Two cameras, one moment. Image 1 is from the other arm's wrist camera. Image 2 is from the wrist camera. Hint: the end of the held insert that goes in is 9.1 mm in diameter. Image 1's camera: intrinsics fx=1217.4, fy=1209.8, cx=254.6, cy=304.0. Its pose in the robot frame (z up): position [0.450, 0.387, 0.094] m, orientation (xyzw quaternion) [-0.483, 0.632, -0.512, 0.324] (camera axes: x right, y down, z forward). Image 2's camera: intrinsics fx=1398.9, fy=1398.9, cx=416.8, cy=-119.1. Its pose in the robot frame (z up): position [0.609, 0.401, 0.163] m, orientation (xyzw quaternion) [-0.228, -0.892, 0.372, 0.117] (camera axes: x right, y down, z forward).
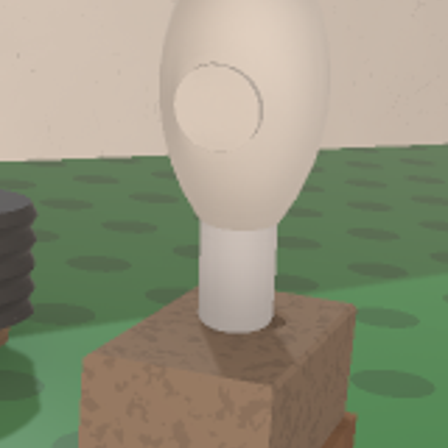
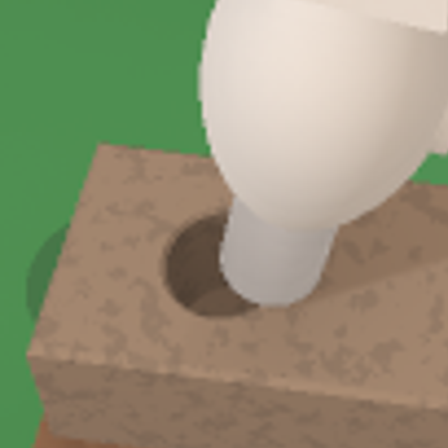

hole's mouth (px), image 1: (245, 315)
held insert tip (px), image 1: (235, 316)
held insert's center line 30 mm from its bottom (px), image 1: (245, 75)
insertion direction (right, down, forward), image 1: [-0.09, 0.96, 0.27]
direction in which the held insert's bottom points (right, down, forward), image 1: [-0.04, 0.90, 0.44]
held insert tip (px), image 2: (271, 261)
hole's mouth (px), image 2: (224, 260)
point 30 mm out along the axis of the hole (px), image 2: (201, 45)
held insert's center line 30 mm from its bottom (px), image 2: (334, 53)
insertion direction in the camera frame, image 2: [-0.04, 0.72, 0.70]
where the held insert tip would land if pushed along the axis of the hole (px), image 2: (271, 266)
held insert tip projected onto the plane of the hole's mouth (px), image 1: (234, 324)
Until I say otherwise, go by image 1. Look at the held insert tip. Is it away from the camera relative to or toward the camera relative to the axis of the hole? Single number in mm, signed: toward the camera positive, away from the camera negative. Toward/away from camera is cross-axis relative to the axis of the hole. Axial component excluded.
4
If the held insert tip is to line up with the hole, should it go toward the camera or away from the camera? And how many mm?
away, 4 mm
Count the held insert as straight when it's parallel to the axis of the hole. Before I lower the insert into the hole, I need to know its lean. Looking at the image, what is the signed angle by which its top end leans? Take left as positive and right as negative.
2°
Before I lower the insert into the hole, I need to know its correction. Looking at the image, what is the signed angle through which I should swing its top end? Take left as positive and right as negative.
-2°
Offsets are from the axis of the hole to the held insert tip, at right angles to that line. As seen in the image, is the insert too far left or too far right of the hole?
Too far left
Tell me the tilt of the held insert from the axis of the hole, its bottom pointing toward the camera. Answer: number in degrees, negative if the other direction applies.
-11
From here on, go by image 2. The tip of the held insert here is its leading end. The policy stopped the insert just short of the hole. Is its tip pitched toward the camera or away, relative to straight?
Its tip is pitched away from the camera.
